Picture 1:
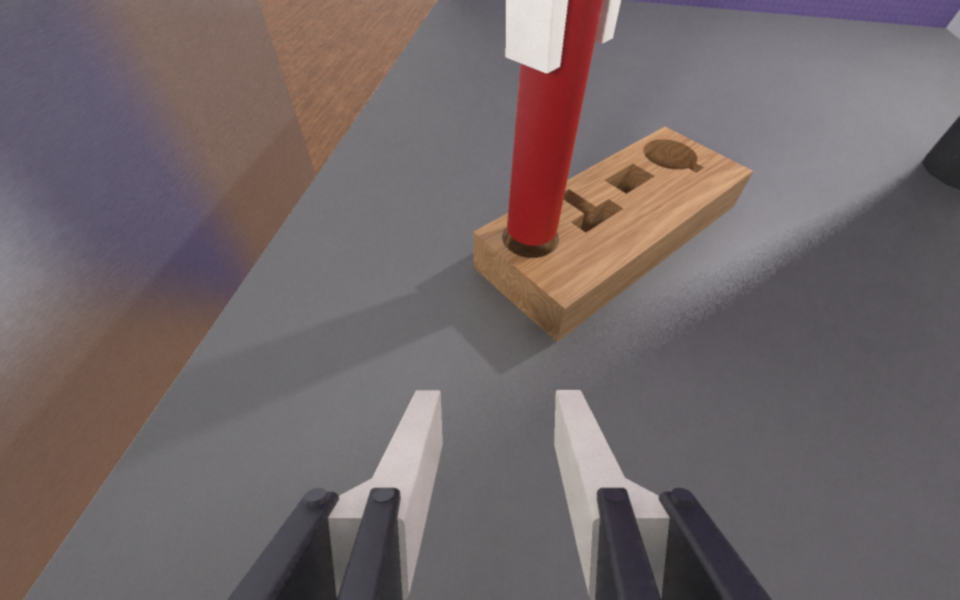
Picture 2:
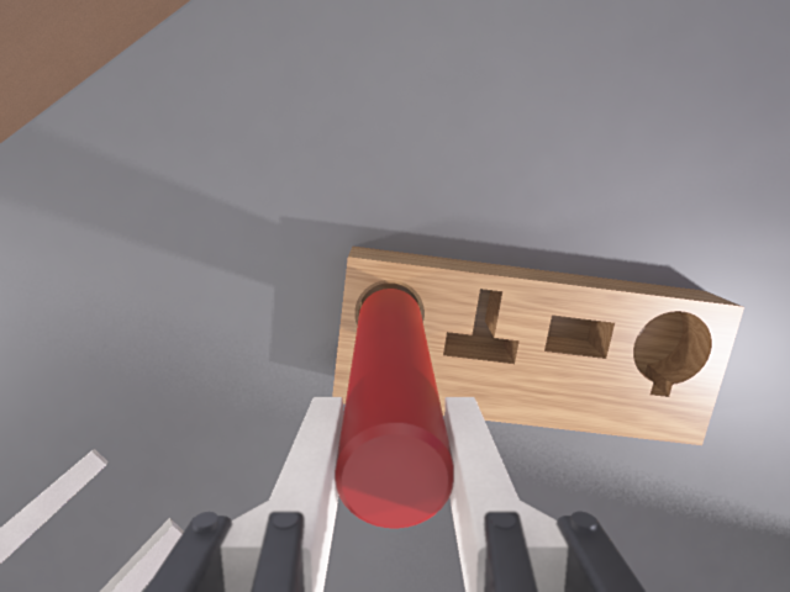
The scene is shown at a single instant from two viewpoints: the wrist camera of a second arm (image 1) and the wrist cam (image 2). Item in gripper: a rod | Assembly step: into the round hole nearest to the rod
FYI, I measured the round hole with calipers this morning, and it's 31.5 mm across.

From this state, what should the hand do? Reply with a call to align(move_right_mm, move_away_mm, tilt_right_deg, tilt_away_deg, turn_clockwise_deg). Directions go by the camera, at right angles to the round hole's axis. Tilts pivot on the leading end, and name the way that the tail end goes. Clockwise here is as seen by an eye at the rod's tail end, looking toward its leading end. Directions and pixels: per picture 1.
align(-0.2, -0.2, -1, 0, 0)
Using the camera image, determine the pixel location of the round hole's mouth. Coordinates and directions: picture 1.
(530, 237)
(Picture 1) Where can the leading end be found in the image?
(531, 230)
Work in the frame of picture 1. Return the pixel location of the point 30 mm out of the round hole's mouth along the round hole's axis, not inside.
(535, 198)
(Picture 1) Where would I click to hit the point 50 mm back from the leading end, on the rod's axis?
(541, 158)
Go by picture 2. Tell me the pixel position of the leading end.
(390, 317)
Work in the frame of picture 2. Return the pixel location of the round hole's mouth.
(389, 313)
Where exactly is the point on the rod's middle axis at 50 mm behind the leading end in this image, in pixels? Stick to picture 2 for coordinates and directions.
(391, 355)
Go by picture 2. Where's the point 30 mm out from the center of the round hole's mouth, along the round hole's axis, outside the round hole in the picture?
(389, 333)
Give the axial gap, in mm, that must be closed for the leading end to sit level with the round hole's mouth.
6.2 mm
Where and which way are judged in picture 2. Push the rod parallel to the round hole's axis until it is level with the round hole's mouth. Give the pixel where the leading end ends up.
(390, 313)
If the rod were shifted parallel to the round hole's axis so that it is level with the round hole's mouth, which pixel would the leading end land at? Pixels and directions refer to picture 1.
(530, 237)
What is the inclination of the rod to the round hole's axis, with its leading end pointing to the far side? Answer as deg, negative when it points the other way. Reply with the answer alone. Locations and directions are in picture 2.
-1
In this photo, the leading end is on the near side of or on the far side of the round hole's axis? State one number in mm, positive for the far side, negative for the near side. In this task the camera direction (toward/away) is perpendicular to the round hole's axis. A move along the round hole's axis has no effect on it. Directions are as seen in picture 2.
0.0
